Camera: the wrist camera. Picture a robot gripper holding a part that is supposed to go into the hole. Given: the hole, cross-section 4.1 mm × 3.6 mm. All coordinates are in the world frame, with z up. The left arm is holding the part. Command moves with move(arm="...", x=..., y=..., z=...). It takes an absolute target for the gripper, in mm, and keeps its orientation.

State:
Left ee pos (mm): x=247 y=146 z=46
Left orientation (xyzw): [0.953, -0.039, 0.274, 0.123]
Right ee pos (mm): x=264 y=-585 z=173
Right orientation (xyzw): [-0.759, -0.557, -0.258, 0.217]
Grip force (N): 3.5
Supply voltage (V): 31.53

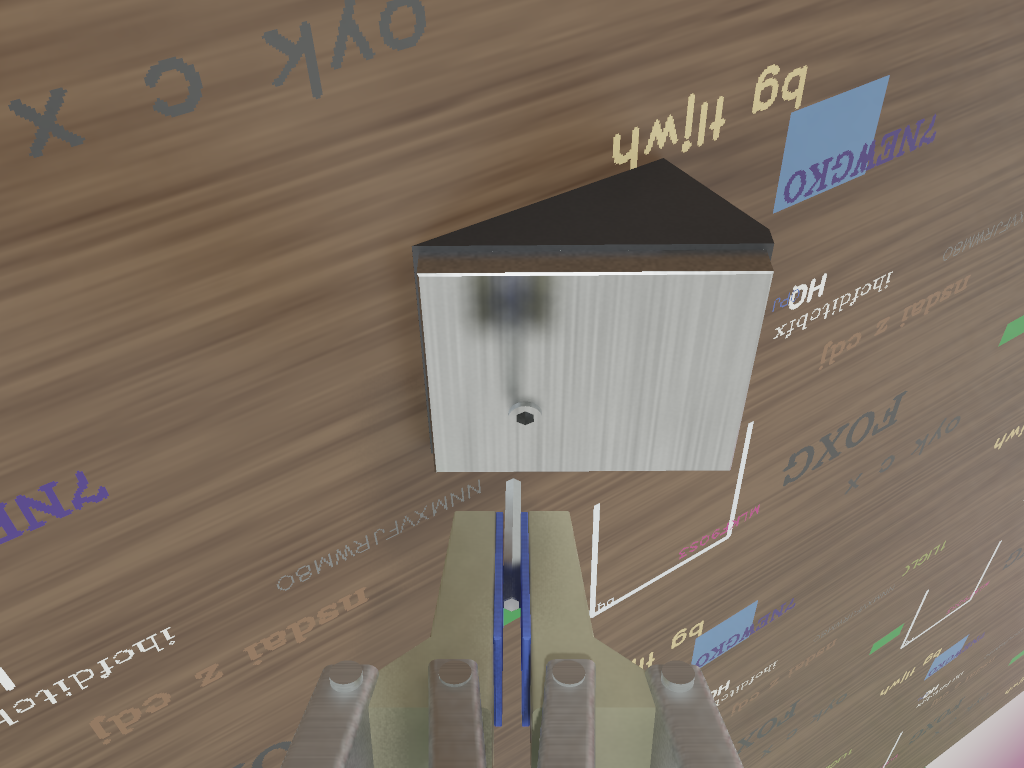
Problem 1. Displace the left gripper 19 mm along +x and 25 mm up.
move(arm="left", x=266, y=146, z=71)
